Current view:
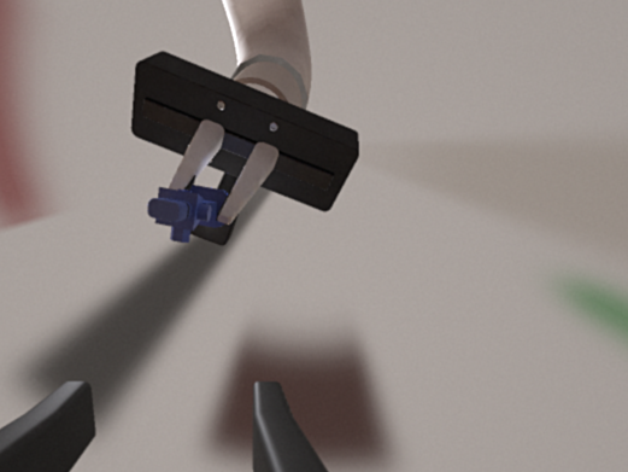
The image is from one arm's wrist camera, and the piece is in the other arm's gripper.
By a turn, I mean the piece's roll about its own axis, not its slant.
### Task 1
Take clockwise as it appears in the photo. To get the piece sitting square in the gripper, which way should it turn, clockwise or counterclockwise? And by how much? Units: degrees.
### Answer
clockwise, 11°
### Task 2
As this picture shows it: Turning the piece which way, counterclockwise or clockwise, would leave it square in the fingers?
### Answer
clockwise
